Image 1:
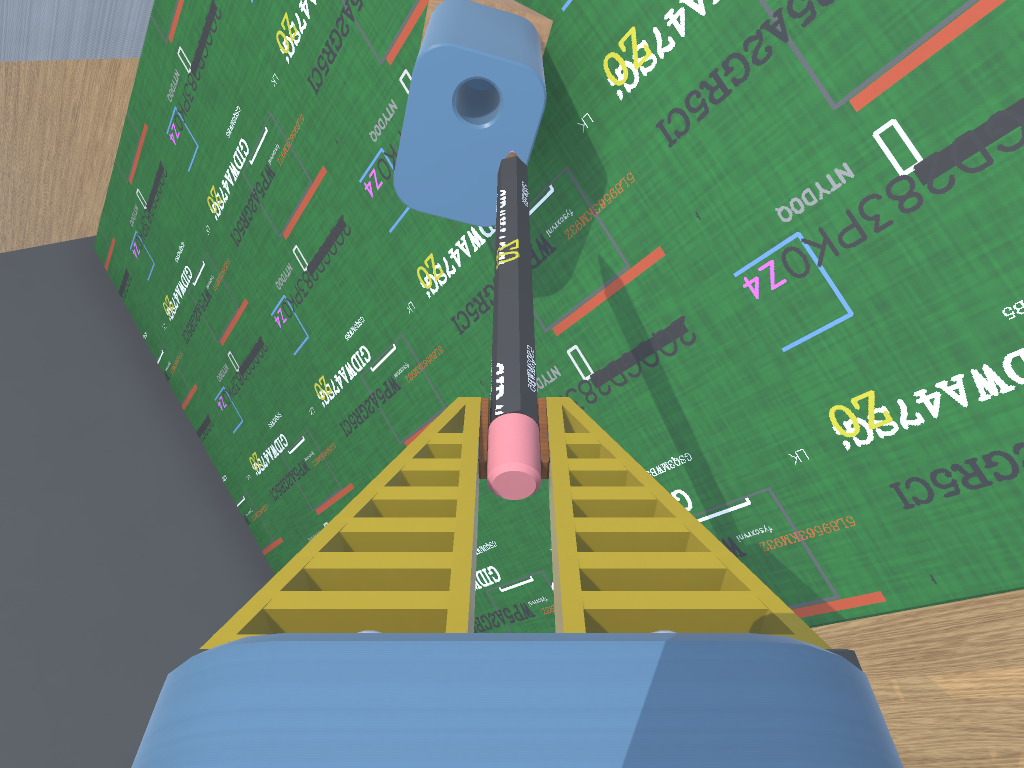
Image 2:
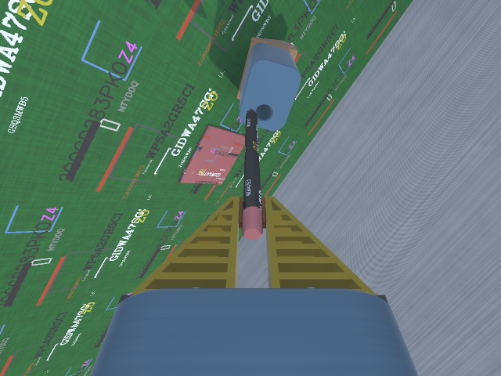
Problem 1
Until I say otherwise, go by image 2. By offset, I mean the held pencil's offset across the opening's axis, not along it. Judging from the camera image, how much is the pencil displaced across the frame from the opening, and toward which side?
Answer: 11 mm toward the left
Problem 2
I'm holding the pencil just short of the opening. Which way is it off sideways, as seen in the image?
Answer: Left.
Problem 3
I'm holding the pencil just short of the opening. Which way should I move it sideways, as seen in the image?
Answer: Right.
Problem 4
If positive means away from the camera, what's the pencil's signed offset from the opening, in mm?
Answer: -11 mm
